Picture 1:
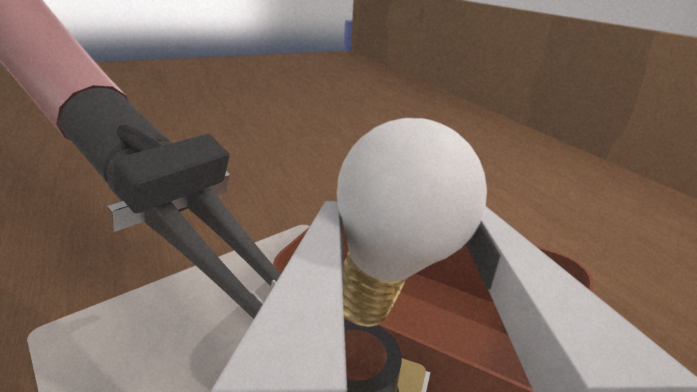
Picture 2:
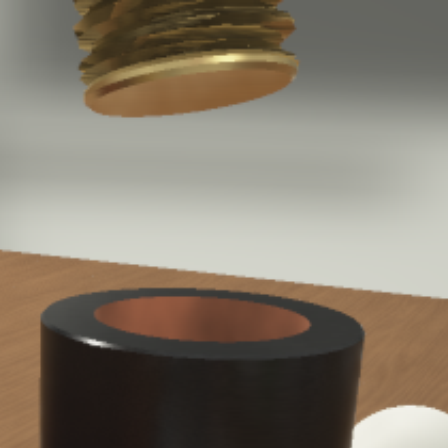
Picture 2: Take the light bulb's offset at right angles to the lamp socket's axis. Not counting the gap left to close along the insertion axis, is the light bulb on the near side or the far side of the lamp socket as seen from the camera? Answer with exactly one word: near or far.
near

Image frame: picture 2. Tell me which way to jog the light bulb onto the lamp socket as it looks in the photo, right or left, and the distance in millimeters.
Right, 3.0 millimeters

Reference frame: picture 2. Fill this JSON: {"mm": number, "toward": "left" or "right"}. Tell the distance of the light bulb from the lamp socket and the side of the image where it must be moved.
{"mm": 3.0, "toward": "right"}

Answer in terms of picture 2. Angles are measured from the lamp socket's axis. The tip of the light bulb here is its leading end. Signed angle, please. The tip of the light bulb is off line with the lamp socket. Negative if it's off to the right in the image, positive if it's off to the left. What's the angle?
-10°

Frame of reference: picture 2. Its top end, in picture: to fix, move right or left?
right

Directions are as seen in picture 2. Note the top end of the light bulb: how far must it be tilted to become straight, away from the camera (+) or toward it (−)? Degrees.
-11°

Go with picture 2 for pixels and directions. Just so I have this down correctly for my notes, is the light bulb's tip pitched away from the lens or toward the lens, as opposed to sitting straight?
Toward
